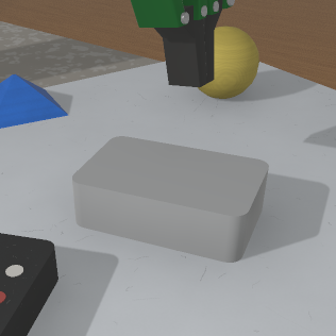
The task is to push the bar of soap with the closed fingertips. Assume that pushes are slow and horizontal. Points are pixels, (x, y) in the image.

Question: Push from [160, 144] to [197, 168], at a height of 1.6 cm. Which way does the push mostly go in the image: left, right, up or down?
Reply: right

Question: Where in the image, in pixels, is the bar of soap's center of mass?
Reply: [170, 193]

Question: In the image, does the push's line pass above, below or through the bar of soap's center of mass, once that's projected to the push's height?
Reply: Above it

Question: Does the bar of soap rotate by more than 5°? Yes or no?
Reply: Yes
